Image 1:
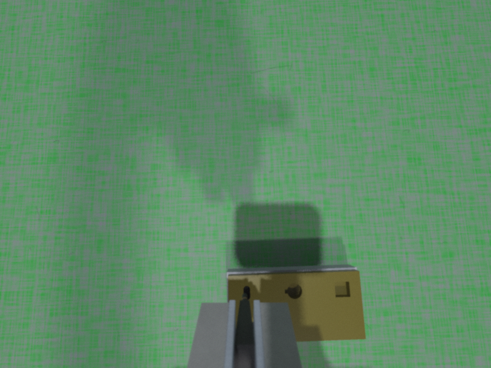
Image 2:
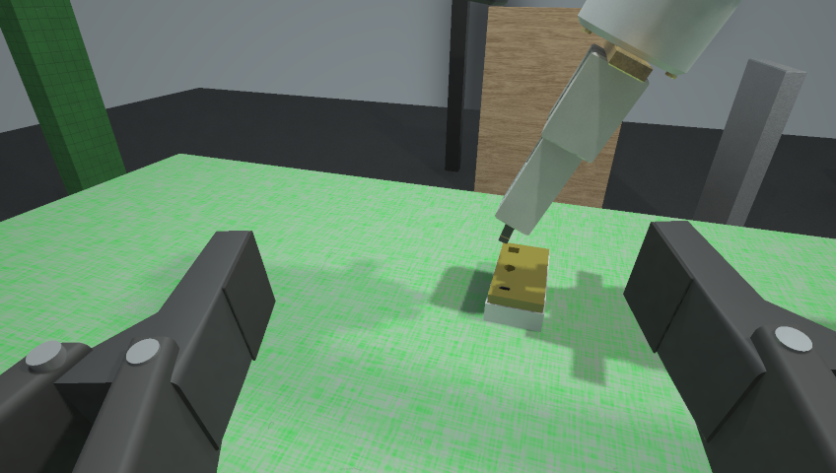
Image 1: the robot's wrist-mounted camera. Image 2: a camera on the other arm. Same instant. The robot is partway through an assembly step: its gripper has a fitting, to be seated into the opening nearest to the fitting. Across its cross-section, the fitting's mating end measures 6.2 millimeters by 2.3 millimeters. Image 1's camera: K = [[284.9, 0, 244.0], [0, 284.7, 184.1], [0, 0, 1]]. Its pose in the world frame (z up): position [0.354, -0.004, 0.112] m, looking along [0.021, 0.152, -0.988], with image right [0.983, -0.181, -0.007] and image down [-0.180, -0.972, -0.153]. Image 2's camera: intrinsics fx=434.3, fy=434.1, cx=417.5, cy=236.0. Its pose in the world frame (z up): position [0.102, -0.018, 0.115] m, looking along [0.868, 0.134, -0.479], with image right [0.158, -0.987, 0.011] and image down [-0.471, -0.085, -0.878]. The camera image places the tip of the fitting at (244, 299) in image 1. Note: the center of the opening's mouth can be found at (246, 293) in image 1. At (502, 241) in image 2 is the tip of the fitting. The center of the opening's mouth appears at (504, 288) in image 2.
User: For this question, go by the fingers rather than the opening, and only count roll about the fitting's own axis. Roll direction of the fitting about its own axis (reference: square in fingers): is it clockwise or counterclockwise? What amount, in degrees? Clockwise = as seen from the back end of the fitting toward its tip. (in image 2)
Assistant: 0°
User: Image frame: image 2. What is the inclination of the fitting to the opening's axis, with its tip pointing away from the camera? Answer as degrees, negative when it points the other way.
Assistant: 2
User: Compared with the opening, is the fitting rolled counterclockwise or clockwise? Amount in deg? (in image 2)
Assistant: Clockwise, 2°
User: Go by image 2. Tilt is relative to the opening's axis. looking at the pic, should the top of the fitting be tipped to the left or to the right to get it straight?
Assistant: left
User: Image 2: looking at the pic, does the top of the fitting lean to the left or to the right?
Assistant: right
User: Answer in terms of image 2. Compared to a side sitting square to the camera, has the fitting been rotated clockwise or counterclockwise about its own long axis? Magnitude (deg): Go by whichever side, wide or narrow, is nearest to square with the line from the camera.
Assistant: Hard to tell from this view: probably between 10° clockwise and 34° counterclockwise. A closer look or another angle would help.
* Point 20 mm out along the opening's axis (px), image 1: (246, 302)
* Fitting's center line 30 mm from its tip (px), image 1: (244, 345)
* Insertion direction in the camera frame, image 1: [0.01, 0.15, 0.99]
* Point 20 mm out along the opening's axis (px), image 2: (507, 263)
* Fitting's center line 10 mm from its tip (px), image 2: (508, 228)
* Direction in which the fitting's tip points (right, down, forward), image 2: [-0.26, 0.80, 0.54]
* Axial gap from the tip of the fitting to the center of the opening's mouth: 35.4 mm
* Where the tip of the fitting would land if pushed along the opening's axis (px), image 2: (497, 287)
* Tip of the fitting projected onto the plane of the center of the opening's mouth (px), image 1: (245, 284)
